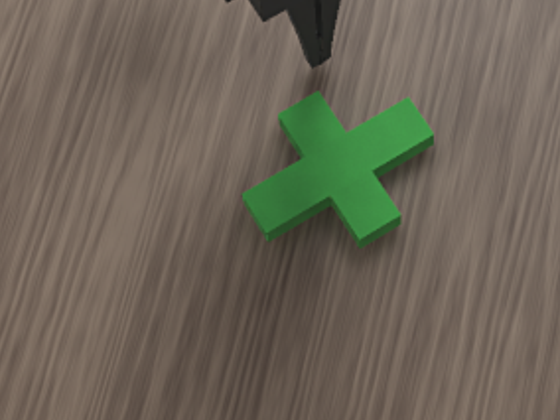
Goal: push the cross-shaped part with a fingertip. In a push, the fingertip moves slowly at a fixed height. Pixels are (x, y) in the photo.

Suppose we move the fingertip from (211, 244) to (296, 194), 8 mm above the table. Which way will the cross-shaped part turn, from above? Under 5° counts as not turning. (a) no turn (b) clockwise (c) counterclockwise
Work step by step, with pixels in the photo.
In the photo, it goes mostly right.
The center of mass is at (338, 168).
The push's line passes through the center of mass.
Pushing right, through the center of mass, slides it with almost no turn.
Answer: a
